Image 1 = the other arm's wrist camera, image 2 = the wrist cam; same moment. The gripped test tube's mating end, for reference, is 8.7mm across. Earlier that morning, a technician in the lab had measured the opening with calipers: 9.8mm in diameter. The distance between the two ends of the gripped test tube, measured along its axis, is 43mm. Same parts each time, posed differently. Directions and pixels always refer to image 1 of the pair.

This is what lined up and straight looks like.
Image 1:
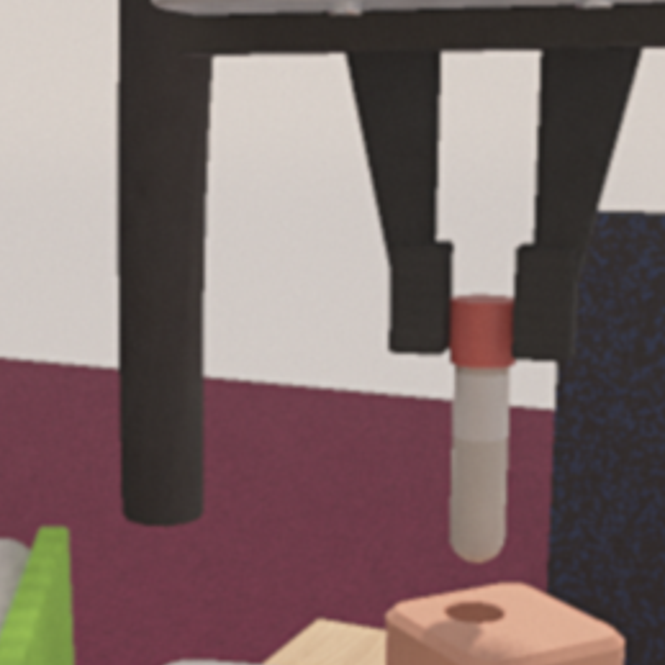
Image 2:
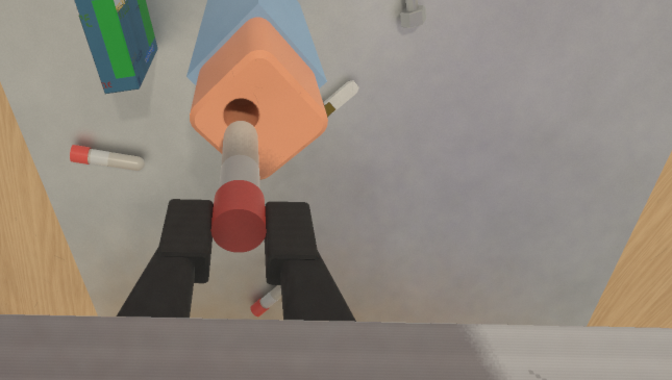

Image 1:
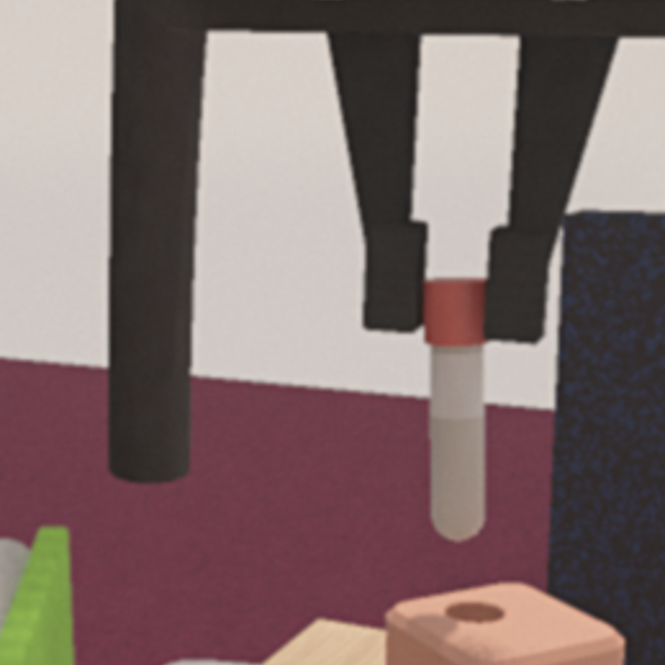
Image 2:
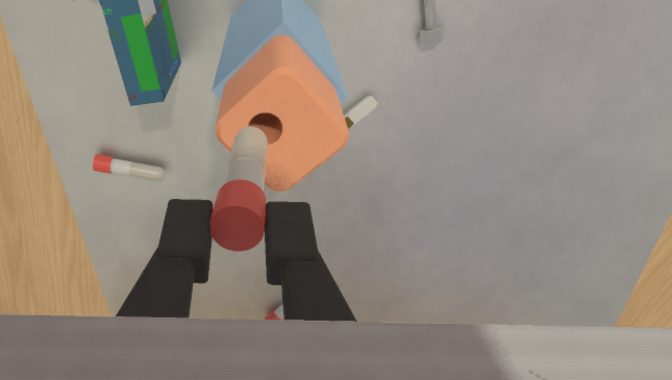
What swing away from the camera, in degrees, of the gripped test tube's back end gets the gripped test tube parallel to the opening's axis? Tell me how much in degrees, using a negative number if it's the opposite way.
-1.9
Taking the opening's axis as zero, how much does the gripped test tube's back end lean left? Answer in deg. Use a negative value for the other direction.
2.0
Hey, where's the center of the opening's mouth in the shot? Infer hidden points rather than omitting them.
(474, 611)
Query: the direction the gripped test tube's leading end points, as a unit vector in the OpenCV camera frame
[0.03, 0.99, 0.17]

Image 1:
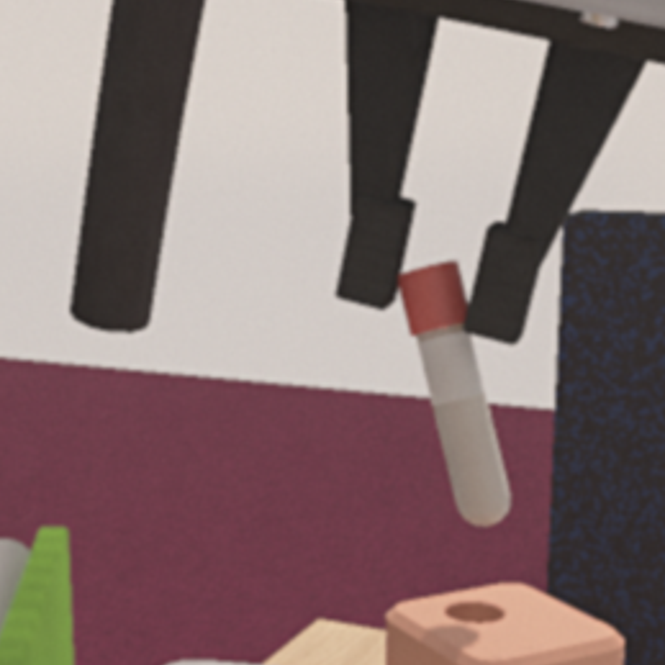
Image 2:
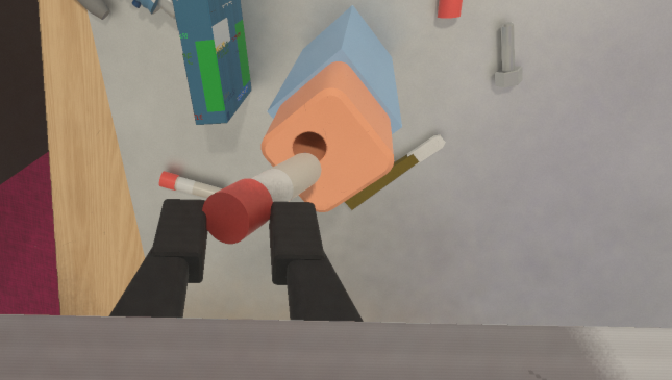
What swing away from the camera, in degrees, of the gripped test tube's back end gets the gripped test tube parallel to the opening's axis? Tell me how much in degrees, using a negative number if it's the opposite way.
-10.2
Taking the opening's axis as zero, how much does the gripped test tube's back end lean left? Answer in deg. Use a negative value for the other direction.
15.5
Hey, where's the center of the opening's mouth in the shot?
(474, 611)
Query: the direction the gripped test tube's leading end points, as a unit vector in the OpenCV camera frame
[0.24, 0.97, -0.01]

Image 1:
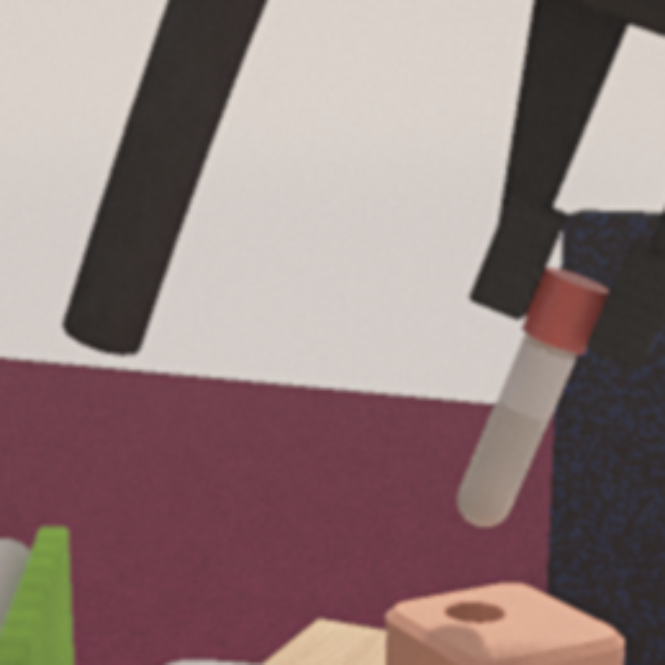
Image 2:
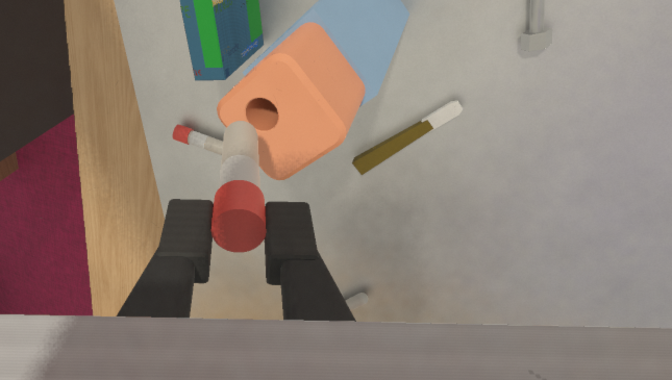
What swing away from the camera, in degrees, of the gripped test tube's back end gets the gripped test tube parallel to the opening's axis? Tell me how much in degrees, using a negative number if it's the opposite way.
3.0
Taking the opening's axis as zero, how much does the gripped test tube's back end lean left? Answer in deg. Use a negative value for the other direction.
-19.8
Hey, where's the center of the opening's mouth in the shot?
(474, 611)
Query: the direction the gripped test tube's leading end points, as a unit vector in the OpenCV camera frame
[-0.33, 0.90, 0.29]

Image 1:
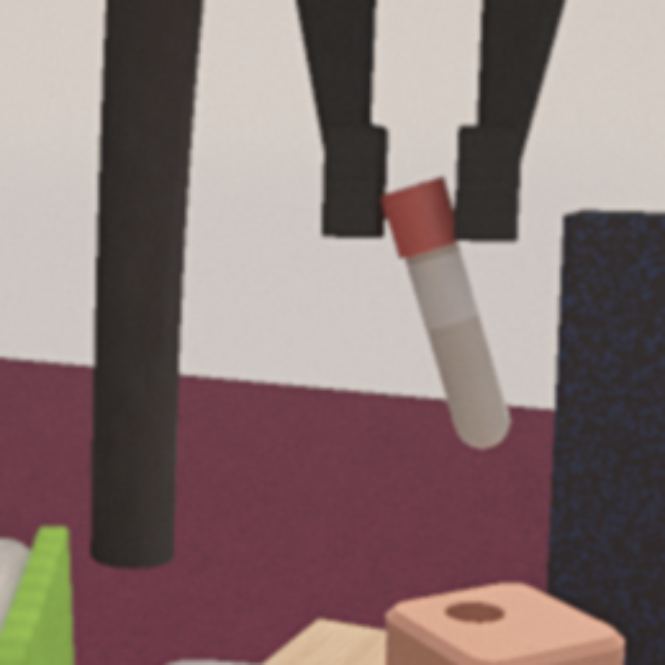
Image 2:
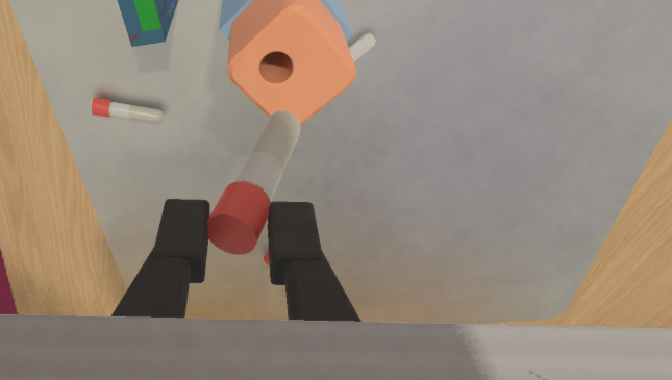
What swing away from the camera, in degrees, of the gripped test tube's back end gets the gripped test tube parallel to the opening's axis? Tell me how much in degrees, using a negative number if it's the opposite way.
-0.6
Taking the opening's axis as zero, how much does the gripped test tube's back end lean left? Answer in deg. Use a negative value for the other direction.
17.8
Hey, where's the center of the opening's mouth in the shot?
(474, 611)
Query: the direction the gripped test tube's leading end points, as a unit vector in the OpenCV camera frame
[0.30, 0.94, 0.14]

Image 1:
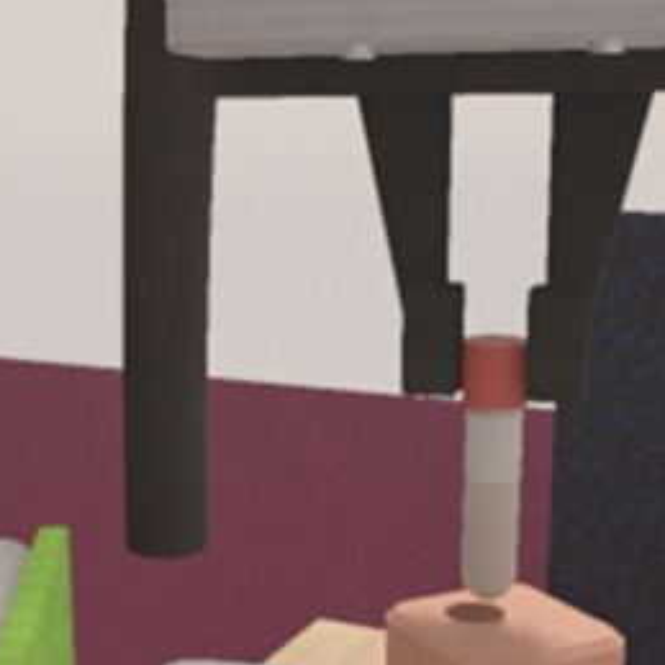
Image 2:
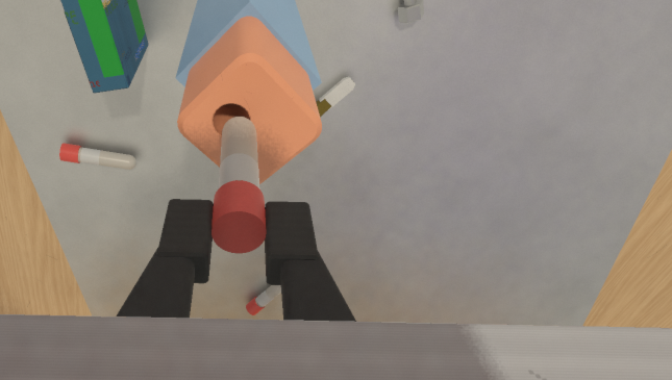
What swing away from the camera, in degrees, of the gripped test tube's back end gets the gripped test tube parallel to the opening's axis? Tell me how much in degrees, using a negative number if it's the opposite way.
1.1
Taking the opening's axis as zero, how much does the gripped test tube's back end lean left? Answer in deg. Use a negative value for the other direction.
0.0
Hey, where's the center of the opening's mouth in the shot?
(474, 611)
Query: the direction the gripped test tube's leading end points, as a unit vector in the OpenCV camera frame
[0.00, 0.97, 0.23]
